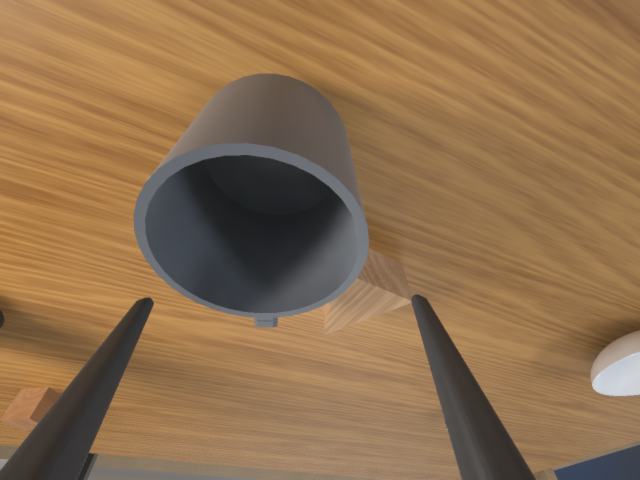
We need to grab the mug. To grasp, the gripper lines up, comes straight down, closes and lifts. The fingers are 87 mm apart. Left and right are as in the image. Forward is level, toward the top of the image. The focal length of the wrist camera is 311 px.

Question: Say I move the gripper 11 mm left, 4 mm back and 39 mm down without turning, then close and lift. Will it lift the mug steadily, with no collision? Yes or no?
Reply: Yes

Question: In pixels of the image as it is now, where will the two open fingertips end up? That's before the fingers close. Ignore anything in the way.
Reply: (165, 235) and (364, 234)

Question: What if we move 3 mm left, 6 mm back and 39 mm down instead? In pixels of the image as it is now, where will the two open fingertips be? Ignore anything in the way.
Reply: (185, 238) and (380, 237)

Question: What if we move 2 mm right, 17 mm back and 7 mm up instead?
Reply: (167, 345) and (411, 342)
